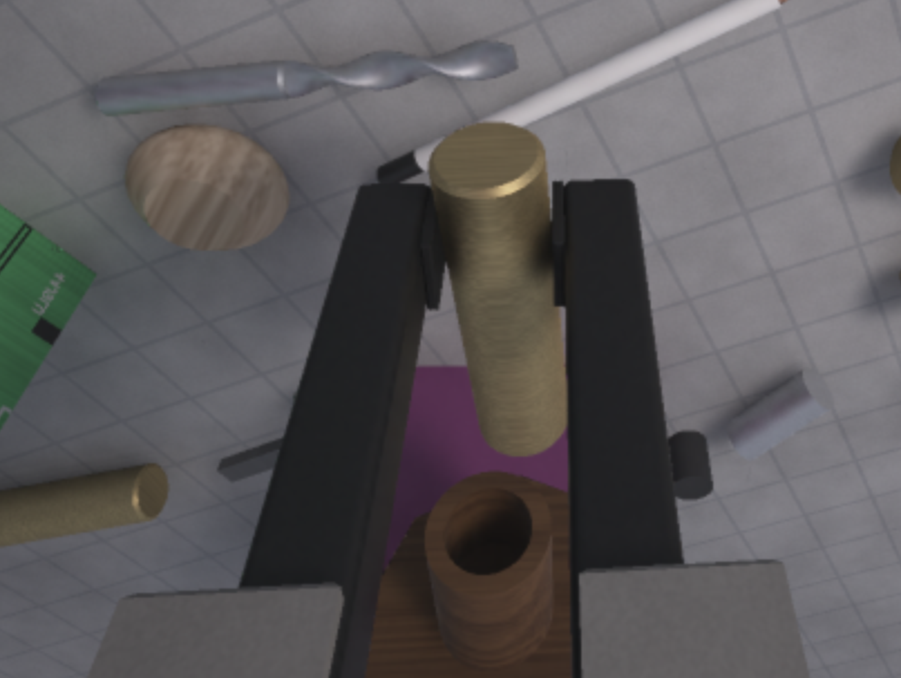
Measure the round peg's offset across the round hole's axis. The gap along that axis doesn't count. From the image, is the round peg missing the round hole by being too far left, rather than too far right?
No

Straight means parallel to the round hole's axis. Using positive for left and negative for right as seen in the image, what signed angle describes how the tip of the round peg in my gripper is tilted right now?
-3°

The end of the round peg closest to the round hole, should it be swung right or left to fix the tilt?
It should be swung left.

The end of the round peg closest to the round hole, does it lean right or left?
It leans right.
